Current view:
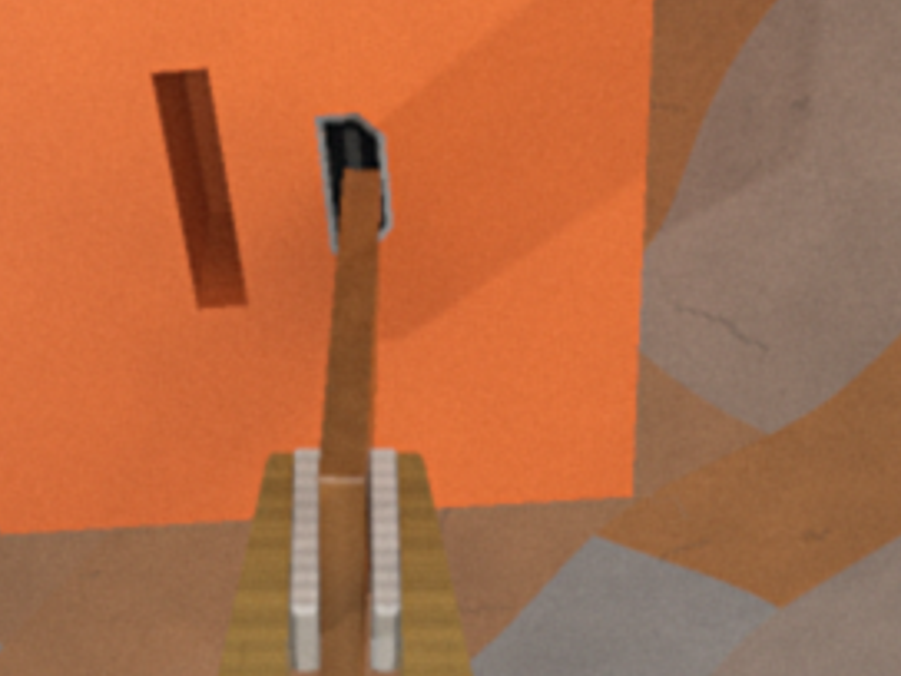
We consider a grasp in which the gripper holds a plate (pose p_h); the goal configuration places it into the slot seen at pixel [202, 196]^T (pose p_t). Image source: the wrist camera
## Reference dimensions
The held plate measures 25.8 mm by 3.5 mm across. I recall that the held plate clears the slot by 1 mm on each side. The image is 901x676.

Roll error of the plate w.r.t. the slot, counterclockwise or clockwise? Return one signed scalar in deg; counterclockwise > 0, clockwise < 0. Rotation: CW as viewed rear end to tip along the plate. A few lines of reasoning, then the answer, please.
Across its tip, its midline runs from (344, 281) to (379, 282)
Matched to the slot, that would run from (344, 283) to (378, 281)
So it's rolled about 5° clockwise
=> -5

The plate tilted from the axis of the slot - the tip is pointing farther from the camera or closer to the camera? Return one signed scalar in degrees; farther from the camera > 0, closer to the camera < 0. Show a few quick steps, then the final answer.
Tip at (361, 282)
30 mm back along its center line: (348, 483)
If it were straight, that would be at (361, 494)
The difference has a component of 9.7 px closer to the camera
At about 8.46 px/mm, that's 9.7 / 8.46 = 1.1 mm
Its rear end leans asin(1.1 / 30) = 2° that way, so its tip points farther from the camera
=> +2

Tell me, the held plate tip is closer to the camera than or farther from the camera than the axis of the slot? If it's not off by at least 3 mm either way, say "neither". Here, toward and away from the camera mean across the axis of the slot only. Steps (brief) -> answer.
Tip at (361, 282), slot at (202, 196)
Gap along the axis ≈ 4.1 mm
Pushed straight in, it lands at (361, 257)
Its miss has a component of 49.9 px farther from the camera
Scale that way ≈ 8.26 px/mm
Offset = 49.9 / 8.26 = 6.0 mm
=> farther

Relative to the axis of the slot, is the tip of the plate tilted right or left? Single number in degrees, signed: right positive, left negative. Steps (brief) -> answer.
Tip at (361, 282)
30 mm back along its center line: (348, 483)
If it were straight, that would be at (361, 494)
The difference has a component of 14.1 px left
At about 11.79 px/mm, that's 14.1 / 11.79 = 1.2 mm
Its rear end leans asin(1.2 / 30) = 2° that way, so its tip points right
=> +2

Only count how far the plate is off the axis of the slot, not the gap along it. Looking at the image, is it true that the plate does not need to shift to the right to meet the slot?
Yes

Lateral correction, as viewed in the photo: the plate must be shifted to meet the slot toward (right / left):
Left
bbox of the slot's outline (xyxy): [150, 68, 248, 309]
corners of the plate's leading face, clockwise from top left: (344, 168), (381, 169), (377, 384), (344, 383)
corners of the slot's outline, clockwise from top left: (150, 72), (208, 68), (248, 305), (197, 309)
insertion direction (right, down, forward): [0.01, -0.67, 0.75]
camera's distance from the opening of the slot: 15.2 cm
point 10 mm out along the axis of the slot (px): (194, 255)
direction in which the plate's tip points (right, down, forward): [0.04, -0.63, 0.77]
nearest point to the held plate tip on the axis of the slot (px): (199, 220)
